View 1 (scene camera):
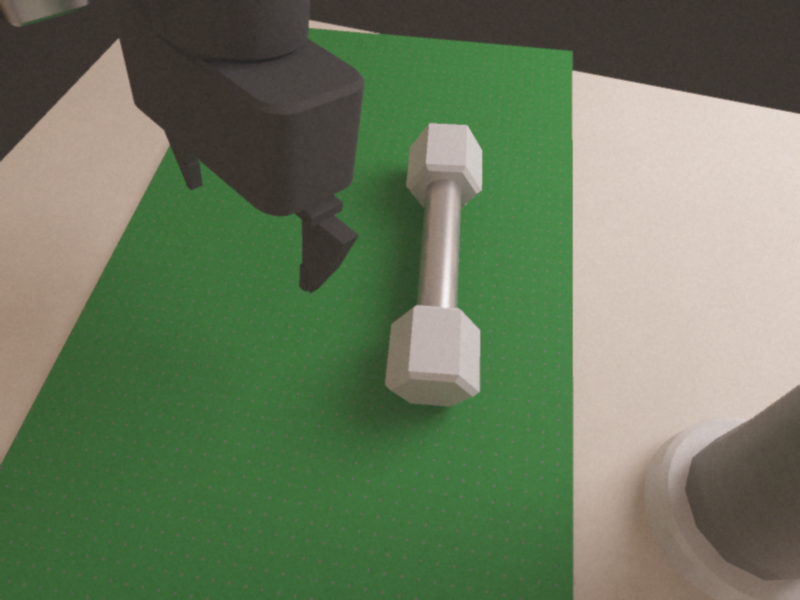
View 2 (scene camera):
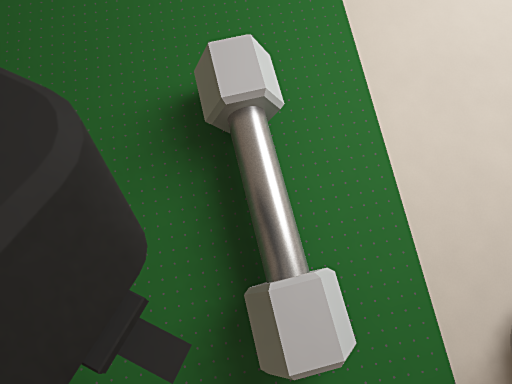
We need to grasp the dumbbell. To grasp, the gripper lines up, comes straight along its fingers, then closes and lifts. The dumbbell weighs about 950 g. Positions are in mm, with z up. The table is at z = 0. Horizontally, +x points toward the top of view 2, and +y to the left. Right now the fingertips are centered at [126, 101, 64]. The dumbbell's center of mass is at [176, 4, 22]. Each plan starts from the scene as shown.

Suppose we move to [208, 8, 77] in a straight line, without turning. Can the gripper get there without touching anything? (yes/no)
yes

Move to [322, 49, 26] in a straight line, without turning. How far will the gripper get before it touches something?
About 119 mm

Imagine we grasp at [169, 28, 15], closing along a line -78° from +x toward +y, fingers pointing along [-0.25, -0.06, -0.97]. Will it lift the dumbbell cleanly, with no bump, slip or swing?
Yes.

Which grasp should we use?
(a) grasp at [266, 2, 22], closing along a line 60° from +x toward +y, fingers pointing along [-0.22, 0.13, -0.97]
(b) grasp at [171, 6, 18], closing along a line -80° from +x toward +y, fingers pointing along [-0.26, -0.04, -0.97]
(b)

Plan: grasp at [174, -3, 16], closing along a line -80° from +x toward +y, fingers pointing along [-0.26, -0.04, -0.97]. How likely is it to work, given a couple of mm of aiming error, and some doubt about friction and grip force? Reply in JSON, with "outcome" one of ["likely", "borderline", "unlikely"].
{"outcome": "likely"}

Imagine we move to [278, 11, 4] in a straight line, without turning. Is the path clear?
No.

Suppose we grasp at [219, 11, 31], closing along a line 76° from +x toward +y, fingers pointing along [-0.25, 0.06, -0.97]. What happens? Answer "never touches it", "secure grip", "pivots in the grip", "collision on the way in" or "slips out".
slips out

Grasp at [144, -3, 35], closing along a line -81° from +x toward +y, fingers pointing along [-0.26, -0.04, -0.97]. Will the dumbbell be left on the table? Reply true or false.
true

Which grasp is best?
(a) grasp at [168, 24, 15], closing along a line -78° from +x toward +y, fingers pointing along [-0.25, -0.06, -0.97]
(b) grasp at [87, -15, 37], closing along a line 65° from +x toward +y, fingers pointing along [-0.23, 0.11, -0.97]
(a)

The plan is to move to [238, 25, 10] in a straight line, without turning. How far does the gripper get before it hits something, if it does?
About 84 mm

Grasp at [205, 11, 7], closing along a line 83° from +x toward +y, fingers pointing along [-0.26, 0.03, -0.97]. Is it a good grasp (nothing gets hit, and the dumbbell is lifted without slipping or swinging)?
No.
